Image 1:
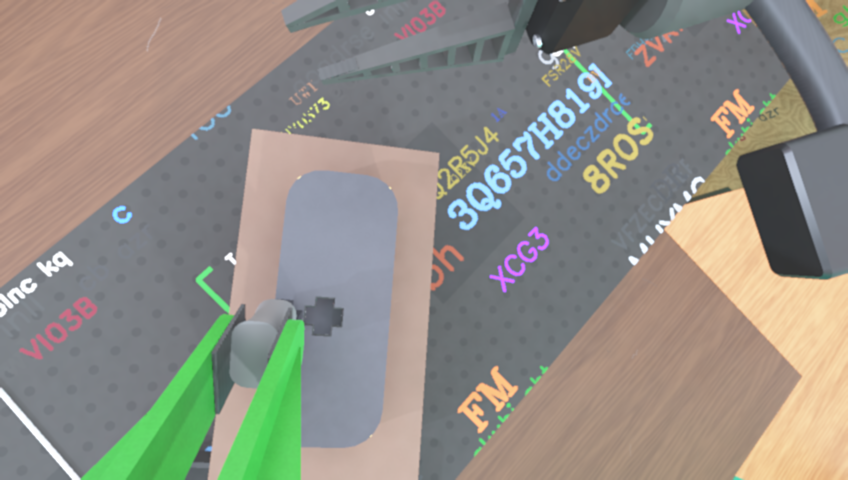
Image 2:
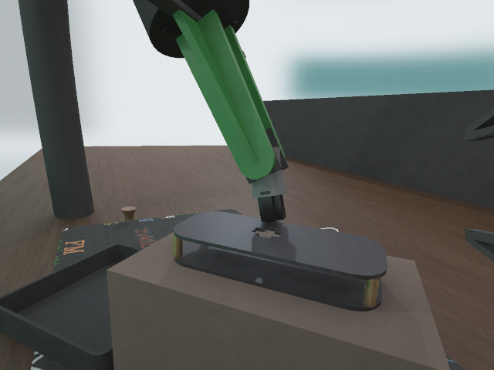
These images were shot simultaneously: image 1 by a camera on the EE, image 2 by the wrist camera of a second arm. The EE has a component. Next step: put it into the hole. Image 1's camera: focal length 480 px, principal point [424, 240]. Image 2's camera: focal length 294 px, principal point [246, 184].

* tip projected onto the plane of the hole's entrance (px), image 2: [273, 223]
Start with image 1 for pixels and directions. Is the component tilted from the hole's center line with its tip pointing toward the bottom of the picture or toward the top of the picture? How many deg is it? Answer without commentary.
up, 15°
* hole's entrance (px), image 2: [267, 232]
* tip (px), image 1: [284, 316]
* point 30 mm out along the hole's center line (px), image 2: [270, 177]
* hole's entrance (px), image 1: [323, 316]
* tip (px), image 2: [273, 219]
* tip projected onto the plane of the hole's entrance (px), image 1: [285, 316]
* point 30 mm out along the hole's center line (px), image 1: [322, 318]
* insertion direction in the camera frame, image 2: [-0.04, 0.97, 0.23]
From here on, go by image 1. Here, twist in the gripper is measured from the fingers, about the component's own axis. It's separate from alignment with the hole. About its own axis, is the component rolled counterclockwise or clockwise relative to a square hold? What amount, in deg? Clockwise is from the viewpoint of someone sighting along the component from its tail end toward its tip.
0°
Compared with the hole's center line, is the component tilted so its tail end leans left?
yes
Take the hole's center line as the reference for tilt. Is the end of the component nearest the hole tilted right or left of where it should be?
right
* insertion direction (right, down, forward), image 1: [-0.19, 0.13, 0.97]
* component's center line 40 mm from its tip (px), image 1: [255, 353]
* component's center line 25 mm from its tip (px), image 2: [266, 177]
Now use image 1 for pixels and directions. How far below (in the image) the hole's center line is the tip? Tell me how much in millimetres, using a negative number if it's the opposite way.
-0.2
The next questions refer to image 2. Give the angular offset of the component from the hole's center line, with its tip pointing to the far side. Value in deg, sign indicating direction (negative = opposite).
-10
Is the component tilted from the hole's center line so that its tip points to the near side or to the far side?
near side
